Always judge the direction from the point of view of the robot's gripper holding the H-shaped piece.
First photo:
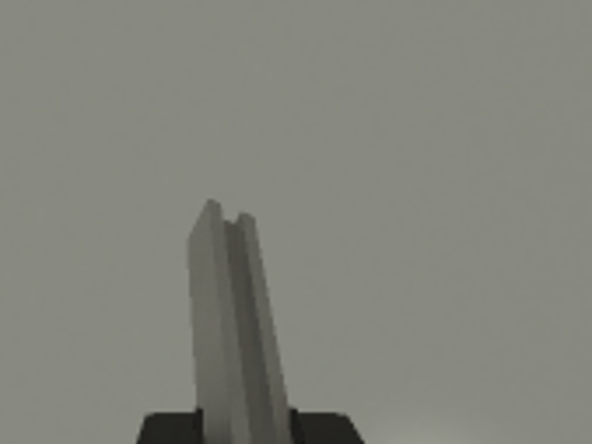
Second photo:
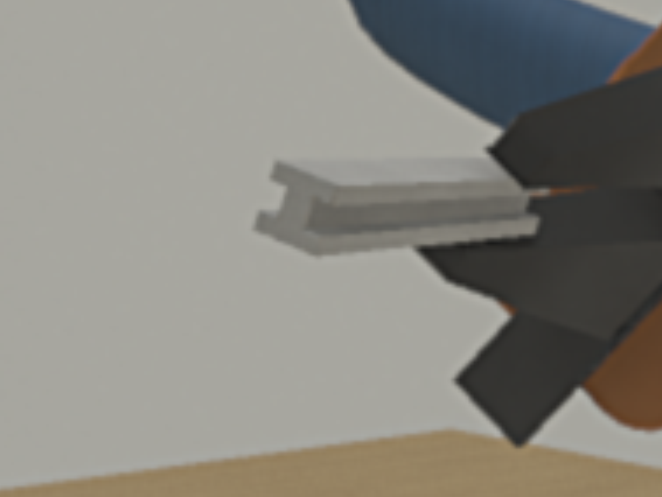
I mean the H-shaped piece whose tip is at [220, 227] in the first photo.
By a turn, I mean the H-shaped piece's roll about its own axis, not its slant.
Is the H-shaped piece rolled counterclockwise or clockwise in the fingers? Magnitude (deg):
clockwise, 24°
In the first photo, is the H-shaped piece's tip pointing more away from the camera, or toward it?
away
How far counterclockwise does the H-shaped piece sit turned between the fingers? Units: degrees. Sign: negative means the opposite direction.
-24
